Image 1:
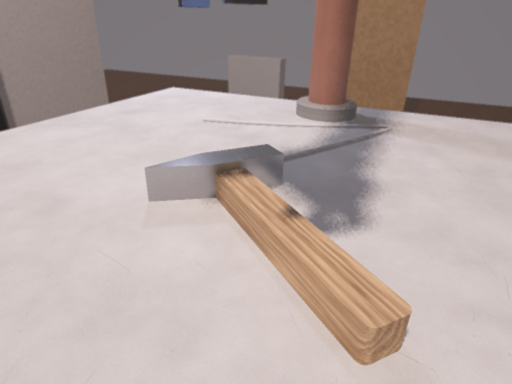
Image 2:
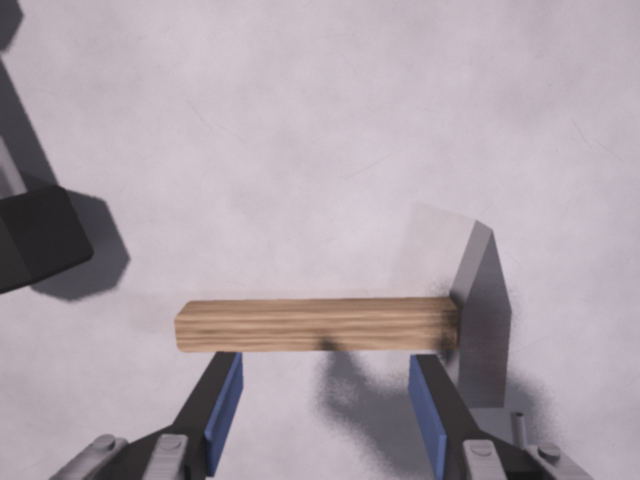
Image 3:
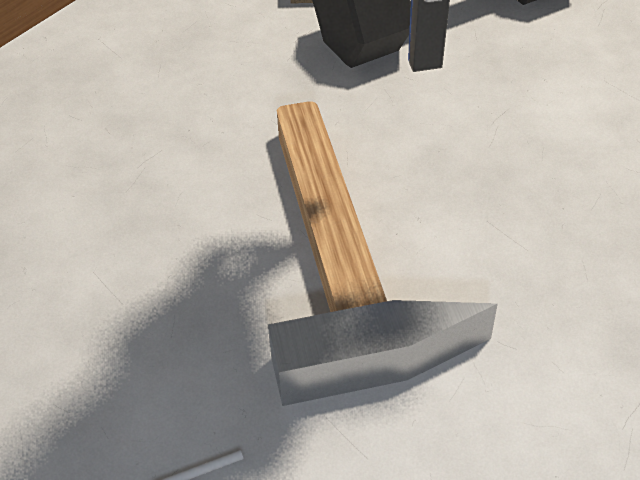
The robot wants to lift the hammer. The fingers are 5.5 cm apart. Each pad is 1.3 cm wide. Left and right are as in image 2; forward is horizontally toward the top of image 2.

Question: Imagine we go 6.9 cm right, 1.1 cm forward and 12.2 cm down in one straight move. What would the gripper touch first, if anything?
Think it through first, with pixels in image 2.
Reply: Path of the gripper's tip: (325, 370) to (443, 246)
Height above the table: 13.1 cm to 0.9 cm
After 12.0 cm, a finger hits the hammer at (484, 250).
Answer: The hammer
